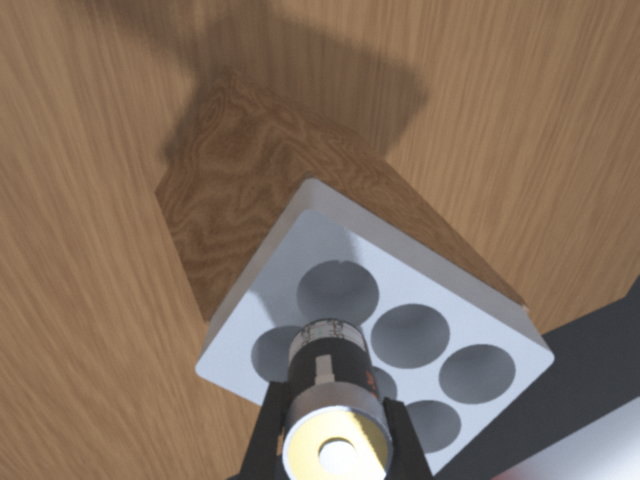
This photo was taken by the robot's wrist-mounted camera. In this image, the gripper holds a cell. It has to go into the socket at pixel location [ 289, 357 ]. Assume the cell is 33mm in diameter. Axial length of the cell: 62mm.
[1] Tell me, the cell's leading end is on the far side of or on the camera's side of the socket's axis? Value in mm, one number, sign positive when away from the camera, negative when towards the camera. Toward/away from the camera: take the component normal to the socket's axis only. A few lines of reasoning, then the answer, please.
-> Leading end at (328, 354), socket at (289, 357)
Gap along the axis ≈ 6.1 mm
Pushed straight in, it lands at (328, 345)
Its miss has a component of 13.5 px towards the camera
Scale that way ≈ 1.9 px/mm
Offset = 13.5 / 1.9 = 7.1 mm
=> -7.1
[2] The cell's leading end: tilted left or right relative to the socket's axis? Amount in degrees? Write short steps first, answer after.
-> Leading end at (328, 354)
50 mm back along its center line: (335, 431)
If it were straight, that would be at (331, 452)
The difference has a component of 3.1 px right
At about 3.12 px/mm, that's 3.1 / 3.12 = 1.0 mm
Its tail end leans asin(1.0 / 50) = 1° that way, so its leading end points left
=> left, 1°
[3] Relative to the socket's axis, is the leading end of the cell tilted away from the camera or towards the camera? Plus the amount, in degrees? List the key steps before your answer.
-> Leading end at (328, 354)
50 mm back along its center line: (335, 431)
If it were straight, that would be at (331, 452)
The difference has a component of 19.6 px towards the camera
At about 2.3 px/mm, that's 19.6 / 2.3 = 8.5 mm
Its tail end leans asin(8.5 / 50) = 10° that way, so its leading end points away from the camera
=> away, 10°
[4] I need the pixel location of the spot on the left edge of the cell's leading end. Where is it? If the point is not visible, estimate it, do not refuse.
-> (288, 354)
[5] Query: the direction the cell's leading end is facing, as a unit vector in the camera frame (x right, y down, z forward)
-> [-0.03, -0.26, 0.97]
